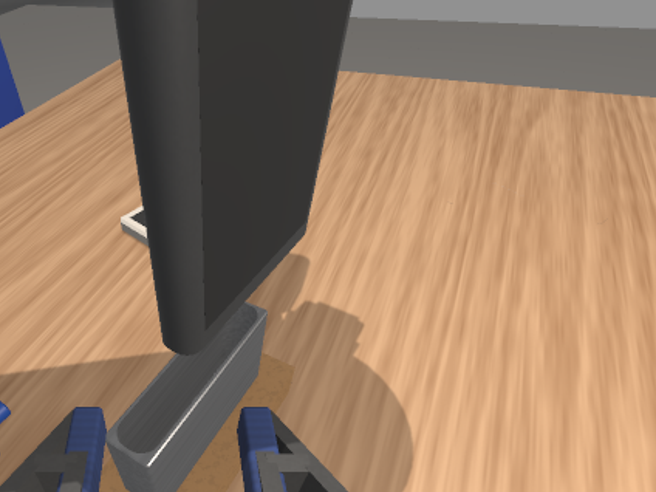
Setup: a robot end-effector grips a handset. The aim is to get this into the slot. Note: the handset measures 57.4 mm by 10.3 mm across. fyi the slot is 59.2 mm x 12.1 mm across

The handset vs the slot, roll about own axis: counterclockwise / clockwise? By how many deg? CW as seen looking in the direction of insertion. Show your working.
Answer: Across its lower end, its midline runs from (223, 272) to (258, 286)
Matched to the slot, that would run from (223, 272) to (259, 286)
So it's rolled about 2° clockwise
So: 2° clockwise
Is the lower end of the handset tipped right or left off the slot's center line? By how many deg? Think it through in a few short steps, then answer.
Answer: Lower end at (241, 279)
50 mm back along its center line: (257, 32)
If it were straight, that would be at (259, 32)
The difference has a component of 1.9 px left
At about 6.45 px/mm, that's 1.9 / 6.45 = 0.3 mm
Its top leans asin(0.3 / 50) = 0° that way
So: 0°
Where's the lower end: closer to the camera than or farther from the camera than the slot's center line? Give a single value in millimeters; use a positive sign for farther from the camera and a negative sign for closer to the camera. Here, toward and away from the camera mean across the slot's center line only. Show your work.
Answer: Lower end at (241, 279), slot at (194, 367)
Gap along the axis ≈ 20.8 mm
Pushed straight in, it lands at (236, 334)
Its miss has a component of 33.3 px farther from the camera
Scale that way ≈ 2.67 px/mm
Offset = 33.3 / 2.67 = 12.5 mm
So: 12.5
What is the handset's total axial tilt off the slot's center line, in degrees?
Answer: 0
